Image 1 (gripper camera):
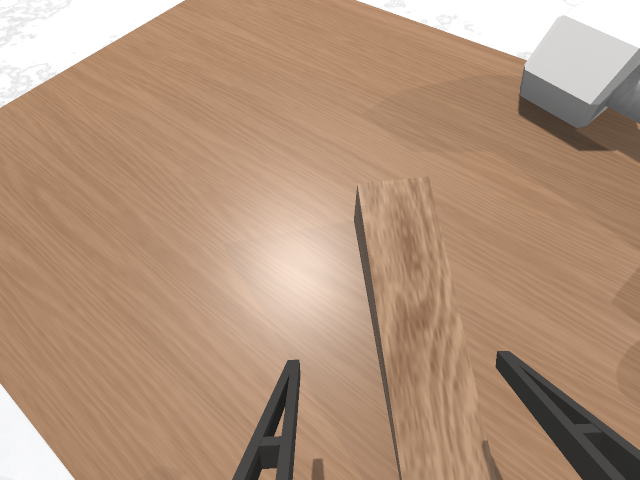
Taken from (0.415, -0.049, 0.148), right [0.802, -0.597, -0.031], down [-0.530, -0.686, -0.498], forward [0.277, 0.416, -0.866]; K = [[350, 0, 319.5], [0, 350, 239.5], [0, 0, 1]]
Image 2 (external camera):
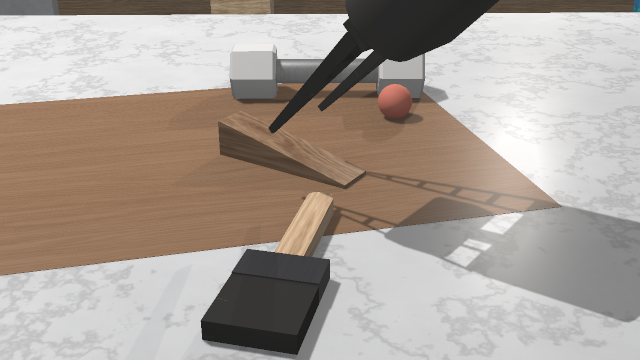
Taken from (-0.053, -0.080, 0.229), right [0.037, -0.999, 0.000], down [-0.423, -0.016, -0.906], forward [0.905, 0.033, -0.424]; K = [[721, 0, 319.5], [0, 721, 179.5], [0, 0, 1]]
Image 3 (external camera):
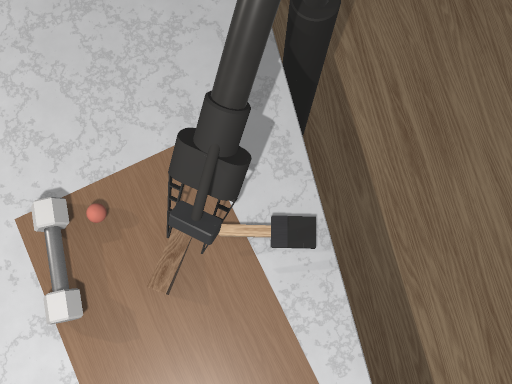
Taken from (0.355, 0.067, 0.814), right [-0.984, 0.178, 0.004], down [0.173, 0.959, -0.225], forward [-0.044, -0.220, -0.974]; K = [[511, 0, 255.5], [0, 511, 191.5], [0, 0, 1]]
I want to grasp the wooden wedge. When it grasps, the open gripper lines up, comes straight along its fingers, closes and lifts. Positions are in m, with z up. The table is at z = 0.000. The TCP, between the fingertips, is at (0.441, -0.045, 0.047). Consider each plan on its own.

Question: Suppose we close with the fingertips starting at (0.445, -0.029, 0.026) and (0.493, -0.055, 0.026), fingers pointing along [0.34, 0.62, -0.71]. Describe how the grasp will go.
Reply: The fingers miss it, and close on air.

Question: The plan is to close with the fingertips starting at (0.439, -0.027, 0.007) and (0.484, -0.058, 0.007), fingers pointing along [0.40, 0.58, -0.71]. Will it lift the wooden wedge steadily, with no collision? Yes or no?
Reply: Yes

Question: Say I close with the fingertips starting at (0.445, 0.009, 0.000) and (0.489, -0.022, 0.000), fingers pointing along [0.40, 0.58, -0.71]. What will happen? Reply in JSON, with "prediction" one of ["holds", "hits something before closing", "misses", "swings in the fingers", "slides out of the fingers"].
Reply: {"prediction": "hits something before closing"}

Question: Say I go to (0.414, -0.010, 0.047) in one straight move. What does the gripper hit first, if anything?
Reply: Nothing

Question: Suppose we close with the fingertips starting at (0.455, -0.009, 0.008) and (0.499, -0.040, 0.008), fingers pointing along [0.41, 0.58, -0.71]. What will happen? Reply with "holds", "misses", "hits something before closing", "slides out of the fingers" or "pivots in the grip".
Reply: holds

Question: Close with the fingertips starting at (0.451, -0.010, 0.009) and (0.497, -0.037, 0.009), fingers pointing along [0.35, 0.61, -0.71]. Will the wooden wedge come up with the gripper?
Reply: Yes

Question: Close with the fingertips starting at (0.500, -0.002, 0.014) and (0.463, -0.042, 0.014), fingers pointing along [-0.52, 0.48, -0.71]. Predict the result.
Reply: A finger hits the wooden wedge on the way in.

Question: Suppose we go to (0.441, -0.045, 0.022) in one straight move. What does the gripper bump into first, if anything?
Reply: Nothing

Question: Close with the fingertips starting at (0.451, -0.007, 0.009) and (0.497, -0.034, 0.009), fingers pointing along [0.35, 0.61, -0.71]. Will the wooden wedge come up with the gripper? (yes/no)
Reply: yes

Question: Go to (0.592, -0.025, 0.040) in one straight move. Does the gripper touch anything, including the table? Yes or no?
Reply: No
